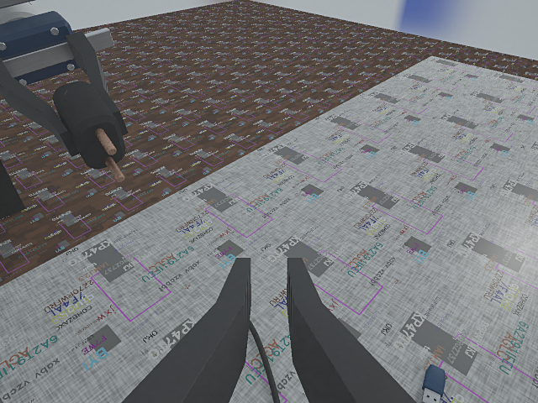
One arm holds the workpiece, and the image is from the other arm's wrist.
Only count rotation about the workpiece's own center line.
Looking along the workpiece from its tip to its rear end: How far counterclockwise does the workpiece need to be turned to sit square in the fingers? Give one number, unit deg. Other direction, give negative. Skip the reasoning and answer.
4

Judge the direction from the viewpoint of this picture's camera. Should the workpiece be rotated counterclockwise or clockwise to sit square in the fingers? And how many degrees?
counterclockwise, 4 degrees

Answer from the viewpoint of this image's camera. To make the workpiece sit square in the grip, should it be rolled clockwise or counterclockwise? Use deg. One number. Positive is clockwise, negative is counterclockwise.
-4
